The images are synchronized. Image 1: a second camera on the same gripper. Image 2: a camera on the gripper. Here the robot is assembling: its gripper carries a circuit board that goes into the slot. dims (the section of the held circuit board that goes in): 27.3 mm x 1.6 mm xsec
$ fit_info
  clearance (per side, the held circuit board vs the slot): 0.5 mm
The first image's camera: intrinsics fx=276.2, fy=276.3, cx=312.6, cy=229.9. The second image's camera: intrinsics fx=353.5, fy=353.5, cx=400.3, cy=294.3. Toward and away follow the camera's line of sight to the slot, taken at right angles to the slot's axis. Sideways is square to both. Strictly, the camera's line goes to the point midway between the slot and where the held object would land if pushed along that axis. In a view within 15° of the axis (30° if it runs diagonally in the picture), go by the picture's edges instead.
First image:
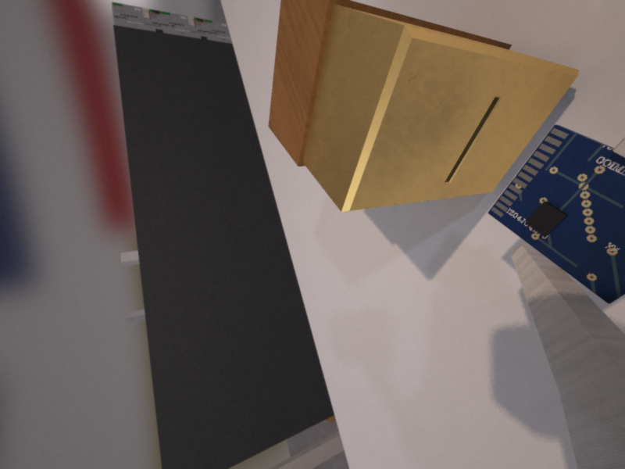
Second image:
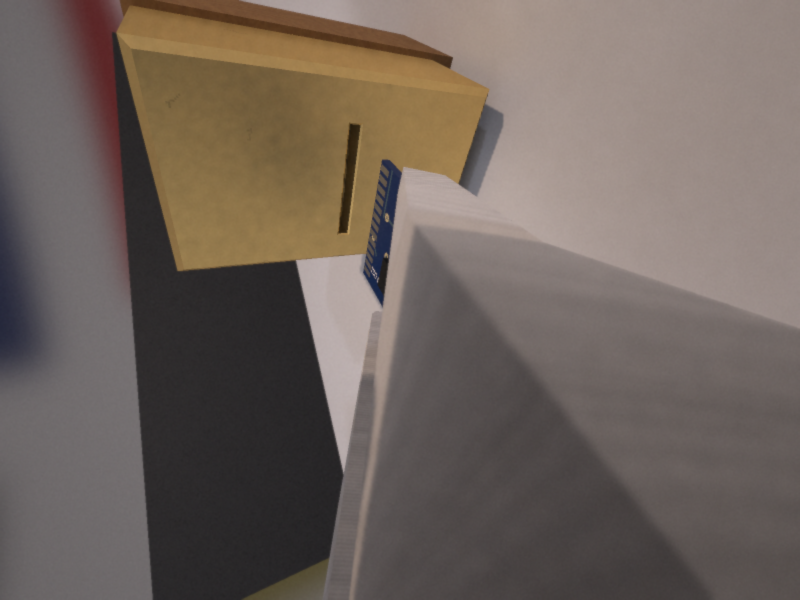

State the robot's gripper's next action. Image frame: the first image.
It's lined up and straight, so slide it straight in.
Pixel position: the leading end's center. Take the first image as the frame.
[518, 173]
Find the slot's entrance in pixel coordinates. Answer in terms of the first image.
[470, 144]
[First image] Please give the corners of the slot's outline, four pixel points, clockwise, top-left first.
[495, 97], [500, 98], [449, 182], [444, 183]
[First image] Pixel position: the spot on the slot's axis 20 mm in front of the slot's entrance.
[527, 178]
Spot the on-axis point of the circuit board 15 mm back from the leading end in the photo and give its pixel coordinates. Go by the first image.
[573, 205]
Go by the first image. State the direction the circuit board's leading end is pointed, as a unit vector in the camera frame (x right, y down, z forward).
[-0.41, -0.65, 0.64]
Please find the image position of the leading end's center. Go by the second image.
[374, 221]
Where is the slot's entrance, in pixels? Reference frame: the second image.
[349, 185]
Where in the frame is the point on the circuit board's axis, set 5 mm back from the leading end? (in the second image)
[383, 234]
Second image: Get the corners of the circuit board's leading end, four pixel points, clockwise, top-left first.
[381, 159], [389, 159], [369, 271], [362, 272]
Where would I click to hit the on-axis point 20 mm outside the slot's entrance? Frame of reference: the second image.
[379, 228]
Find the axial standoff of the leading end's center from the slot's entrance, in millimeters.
17.4
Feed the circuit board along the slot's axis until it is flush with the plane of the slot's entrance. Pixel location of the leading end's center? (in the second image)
[348, 184]
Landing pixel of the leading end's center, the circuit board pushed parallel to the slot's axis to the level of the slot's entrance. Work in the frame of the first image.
[470, 144]
